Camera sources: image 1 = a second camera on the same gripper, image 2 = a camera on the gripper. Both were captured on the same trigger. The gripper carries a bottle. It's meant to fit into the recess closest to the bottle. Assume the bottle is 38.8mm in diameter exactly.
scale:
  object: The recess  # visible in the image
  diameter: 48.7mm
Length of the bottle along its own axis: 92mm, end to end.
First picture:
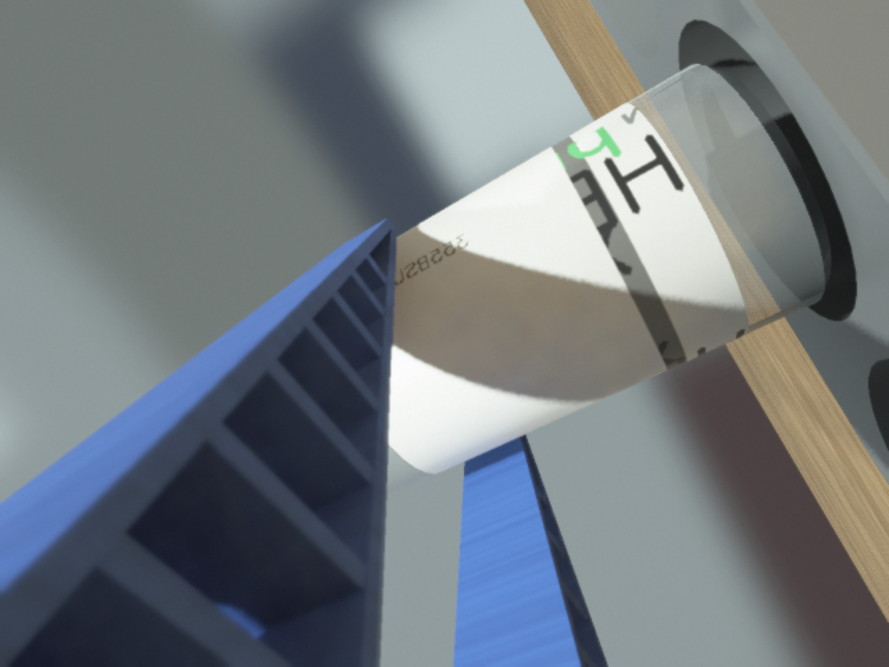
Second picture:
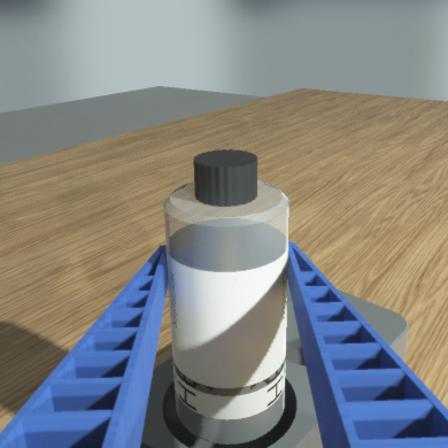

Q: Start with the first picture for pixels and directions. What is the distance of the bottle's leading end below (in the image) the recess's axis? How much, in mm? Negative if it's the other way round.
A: 0.8
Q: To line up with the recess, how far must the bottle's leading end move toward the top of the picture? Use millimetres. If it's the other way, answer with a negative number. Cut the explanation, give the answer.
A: 0.8
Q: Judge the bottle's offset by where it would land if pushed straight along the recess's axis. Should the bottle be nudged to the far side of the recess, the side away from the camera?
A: Yes
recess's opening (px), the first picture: [756, 176]
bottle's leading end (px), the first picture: [760, 179]
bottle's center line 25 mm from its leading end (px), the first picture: [603, 261]
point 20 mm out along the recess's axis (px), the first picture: [630, 241]
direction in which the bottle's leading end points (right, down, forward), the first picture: [0.85, -0.45, -0.27]
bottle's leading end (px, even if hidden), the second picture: [230, 404]
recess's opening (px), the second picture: [229, 400]
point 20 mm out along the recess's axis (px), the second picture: [228, 354]
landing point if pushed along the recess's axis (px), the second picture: [230, 404]
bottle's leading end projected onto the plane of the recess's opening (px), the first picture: [762, 179]
